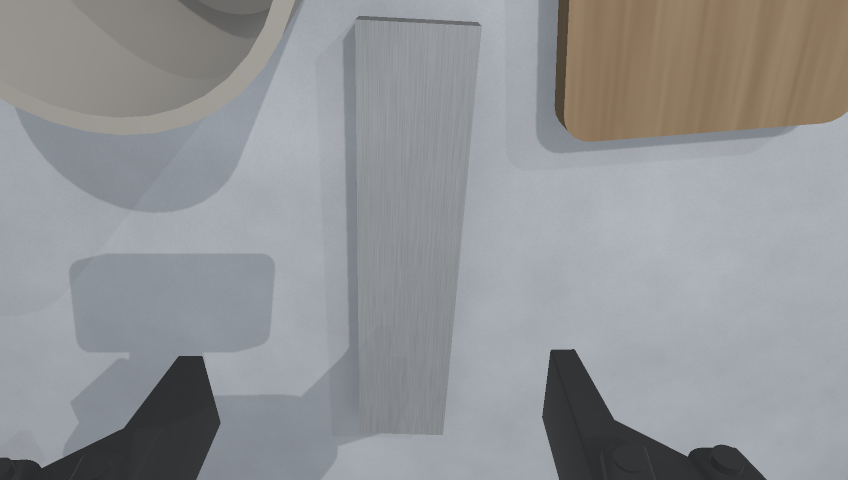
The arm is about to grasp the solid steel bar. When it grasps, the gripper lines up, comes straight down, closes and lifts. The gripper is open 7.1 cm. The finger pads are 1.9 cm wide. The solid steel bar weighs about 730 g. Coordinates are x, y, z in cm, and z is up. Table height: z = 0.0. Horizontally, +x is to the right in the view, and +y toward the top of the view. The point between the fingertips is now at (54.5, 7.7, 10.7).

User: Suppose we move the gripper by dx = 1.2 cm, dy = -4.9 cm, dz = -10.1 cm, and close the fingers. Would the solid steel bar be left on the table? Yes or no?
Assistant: No
